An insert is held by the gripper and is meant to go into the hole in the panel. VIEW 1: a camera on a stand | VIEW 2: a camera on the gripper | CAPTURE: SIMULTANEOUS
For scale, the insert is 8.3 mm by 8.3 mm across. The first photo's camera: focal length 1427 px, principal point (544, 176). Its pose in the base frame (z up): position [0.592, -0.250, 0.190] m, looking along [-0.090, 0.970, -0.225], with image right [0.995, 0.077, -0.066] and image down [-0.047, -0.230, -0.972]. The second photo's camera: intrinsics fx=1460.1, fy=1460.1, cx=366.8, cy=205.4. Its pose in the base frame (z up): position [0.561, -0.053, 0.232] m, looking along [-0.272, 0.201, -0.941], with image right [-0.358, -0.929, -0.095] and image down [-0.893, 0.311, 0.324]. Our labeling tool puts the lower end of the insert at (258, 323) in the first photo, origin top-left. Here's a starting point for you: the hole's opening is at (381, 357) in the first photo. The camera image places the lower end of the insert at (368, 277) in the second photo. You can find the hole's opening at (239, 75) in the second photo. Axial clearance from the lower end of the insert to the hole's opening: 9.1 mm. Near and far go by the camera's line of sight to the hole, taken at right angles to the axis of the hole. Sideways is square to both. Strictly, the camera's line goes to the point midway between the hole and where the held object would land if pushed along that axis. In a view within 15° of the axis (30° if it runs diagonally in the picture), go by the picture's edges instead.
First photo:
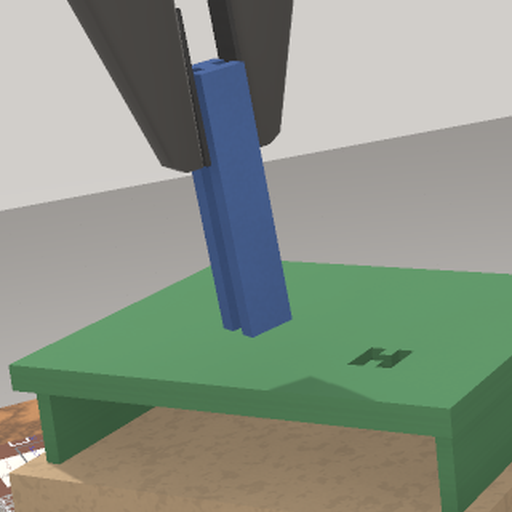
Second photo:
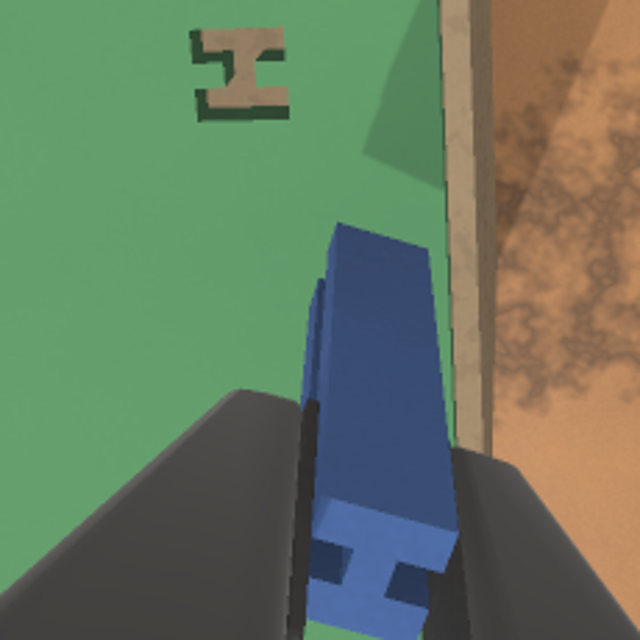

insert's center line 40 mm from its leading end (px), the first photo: (213, 95)
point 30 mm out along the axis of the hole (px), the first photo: (364, 189)
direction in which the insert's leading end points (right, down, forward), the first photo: [0.12, 0.95, 0.30]
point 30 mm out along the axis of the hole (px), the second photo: (165, 176)
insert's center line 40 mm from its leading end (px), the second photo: (369, 527)
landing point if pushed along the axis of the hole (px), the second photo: (377, 241)
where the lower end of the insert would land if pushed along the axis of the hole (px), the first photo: (263, 374)
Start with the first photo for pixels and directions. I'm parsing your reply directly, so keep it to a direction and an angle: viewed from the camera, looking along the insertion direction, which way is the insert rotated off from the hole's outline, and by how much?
clockwise 21°
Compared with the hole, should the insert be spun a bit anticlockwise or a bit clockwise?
anticlockwise
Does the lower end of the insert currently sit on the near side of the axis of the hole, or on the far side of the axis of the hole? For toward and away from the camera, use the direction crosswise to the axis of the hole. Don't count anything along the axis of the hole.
near side
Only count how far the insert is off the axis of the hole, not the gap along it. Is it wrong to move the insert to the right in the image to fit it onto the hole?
No
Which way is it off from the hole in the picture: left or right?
Left
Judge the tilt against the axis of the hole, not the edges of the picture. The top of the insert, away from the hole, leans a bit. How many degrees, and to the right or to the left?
4° to the left
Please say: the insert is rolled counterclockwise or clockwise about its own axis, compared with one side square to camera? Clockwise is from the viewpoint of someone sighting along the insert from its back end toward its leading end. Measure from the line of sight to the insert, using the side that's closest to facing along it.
counterclockwise
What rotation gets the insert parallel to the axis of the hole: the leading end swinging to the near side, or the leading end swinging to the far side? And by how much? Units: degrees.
near side, 4 degrees
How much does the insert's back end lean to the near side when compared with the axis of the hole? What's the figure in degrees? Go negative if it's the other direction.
4
